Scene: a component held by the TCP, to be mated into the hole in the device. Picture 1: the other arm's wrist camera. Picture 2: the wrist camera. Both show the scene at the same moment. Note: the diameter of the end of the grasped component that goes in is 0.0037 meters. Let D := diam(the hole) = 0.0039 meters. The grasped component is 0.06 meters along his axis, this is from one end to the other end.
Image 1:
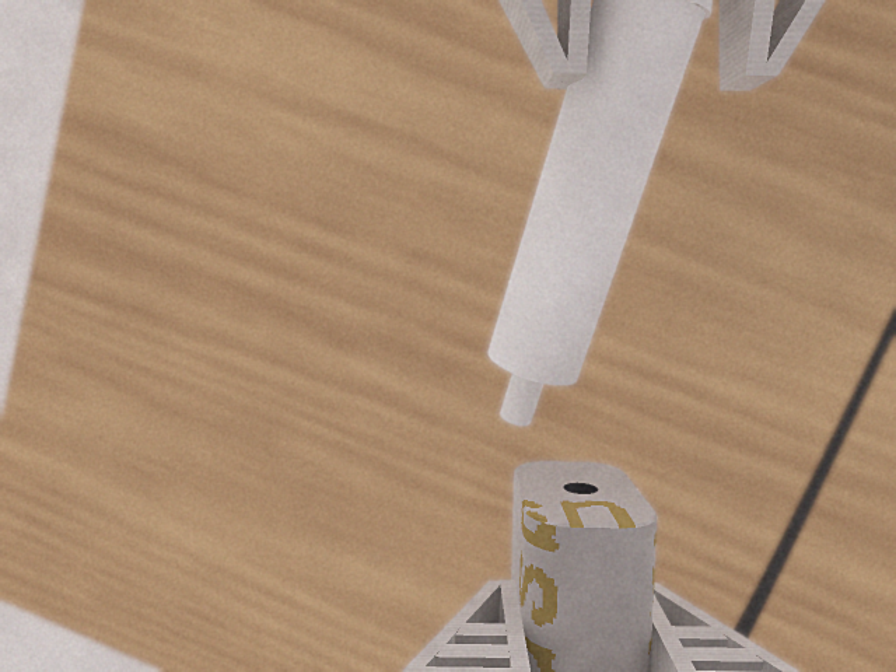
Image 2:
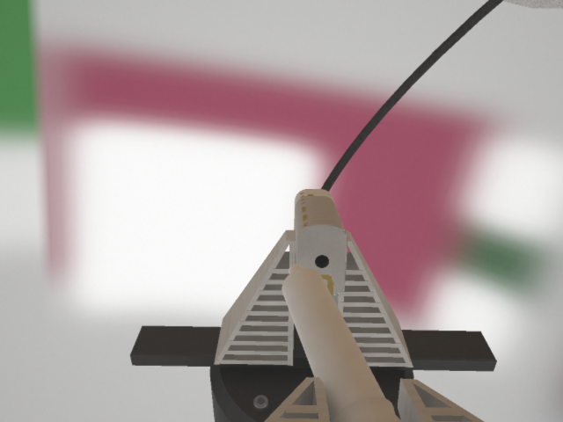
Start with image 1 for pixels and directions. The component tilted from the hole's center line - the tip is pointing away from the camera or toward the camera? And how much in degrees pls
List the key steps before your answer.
If it were straight, the component would be seen about 76° from end-on
It's seen about 67° from end-on
Its rear end leans 76 - 67 = 9° toward the camera, so its tip points away from the camera
So: away, 9°
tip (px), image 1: [515, 418]
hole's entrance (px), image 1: [580, 488]
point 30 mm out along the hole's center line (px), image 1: [590, 220]
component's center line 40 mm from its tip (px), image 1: [633, 52]
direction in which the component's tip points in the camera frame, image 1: [-0.26, 0.92, 0.31]
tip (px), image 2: [295, 269]
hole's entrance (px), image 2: [322, 261]
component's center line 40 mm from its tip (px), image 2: [352, 397]
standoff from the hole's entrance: 7.7 mm
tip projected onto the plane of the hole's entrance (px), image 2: [294, 257]
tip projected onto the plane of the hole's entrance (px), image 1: [513, 484]

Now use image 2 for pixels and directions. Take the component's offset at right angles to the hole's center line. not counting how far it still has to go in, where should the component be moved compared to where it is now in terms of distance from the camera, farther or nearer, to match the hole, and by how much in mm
farther, 2.1 mm

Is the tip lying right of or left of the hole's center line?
left
